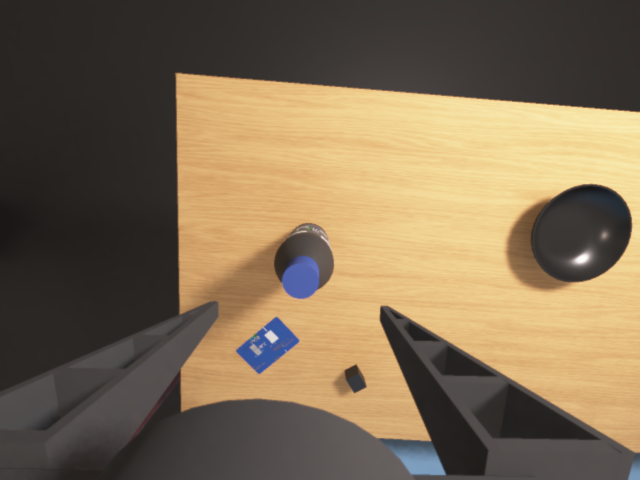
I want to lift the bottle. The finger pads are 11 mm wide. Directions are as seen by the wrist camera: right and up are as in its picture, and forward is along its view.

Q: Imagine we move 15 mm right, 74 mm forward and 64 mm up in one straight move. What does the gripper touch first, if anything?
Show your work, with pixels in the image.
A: Path of the gripper's tip: (299, 310) to (321, 221)
Height above the table: 196 mm to 112 mm
Nothing is in the way.
Answer: Nothing
